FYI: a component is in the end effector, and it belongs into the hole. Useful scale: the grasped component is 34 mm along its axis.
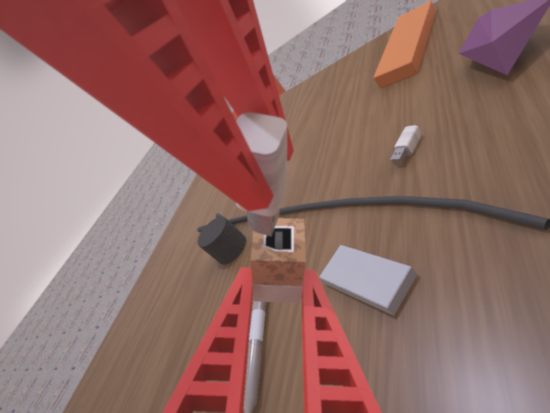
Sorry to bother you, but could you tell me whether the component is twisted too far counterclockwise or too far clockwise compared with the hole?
Clockwise
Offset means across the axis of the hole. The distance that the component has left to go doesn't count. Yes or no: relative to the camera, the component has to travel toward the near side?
Yes
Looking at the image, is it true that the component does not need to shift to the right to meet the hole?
No
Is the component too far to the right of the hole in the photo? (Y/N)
N
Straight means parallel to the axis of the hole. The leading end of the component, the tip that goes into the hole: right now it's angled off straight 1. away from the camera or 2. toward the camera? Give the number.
1
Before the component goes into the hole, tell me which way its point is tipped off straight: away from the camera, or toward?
Away
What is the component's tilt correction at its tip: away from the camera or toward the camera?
The tip needs 7° toward the camera.
